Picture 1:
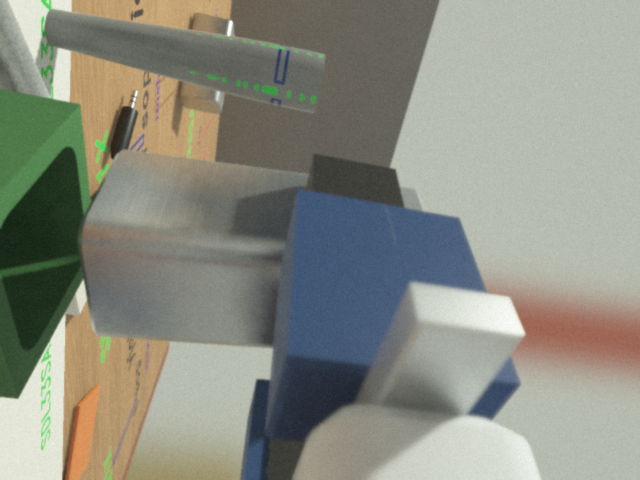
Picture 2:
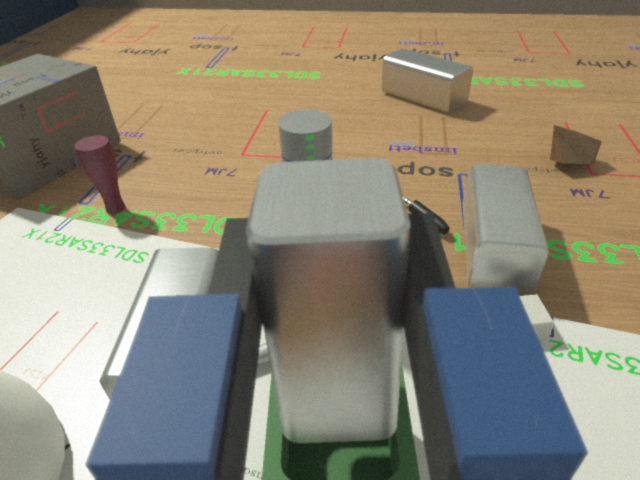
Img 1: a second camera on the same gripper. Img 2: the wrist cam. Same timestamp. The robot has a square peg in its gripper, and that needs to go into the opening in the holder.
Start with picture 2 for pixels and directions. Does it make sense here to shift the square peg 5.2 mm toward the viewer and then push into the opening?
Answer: Not yet. Tilt the square peg's rear end 3° toward the viewer, pivoting on its tip. Then make that move, and push it straight in.
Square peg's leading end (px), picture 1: (107, 240)
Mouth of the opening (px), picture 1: (50, 246)
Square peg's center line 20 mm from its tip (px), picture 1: (188, 249)
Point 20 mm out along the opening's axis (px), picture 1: (135, 259)
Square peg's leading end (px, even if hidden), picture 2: (338, 393)
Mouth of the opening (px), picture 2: (338, 424)
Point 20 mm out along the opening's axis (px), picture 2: (338, 392)
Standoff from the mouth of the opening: 11.6 mm
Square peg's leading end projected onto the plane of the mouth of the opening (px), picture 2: (338, 411)
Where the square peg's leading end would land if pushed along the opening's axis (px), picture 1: (59, 233)
